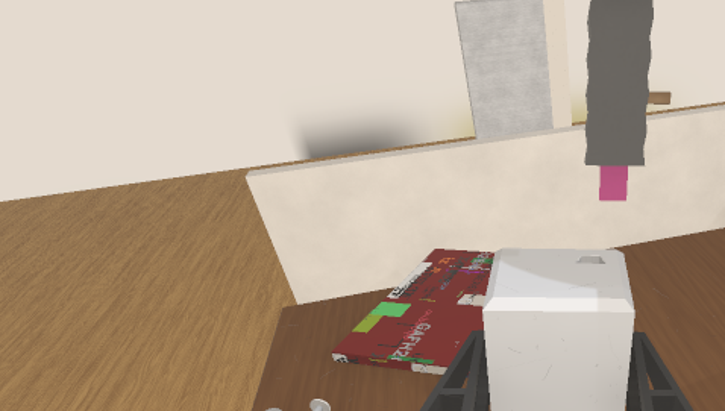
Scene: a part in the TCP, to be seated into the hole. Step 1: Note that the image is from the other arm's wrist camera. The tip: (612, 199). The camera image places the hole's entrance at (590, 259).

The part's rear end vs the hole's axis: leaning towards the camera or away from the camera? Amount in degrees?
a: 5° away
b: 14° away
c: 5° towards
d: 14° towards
b

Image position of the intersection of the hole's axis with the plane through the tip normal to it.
(593, 202)

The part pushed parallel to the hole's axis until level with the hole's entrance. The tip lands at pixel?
(608, 255)

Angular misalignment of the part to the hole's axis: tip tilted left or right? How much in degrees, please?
right, 1°

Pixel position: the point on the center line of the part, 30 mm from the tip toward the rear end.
(618, 33)

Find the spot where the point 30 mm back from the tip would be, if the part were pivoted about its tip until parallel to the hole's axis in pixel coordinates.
(623, 33)

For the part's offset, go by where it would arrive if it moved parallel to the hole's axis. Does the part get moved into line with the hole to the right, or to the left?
left

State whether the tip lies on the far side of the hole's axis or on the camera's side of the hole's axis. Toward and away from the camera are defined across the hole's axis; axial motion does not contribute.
far side

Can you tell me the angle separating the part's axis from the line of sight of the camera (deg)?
82°
